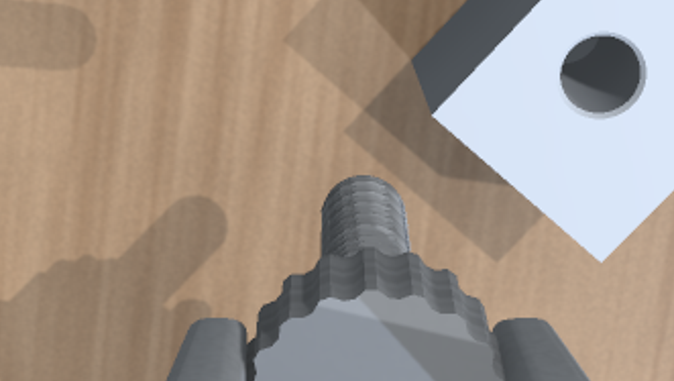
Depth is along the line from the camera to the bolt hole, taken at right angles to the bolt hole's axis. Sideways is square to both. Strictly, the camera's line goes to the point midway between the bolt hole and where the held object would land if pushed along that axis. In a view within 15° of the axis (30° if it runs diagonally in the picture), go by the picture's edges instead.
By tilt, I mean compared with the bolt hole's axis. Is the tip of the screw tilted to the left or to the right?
The tip is tilted to the right.

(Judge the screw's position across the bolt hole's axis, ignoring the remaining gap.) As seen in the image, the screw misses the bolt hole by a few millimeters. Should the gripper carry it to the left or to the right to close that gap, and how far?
To the right, 27 mm

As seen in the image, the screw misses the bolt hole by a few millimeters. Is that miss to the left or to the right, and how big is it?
To the left, 27 mm
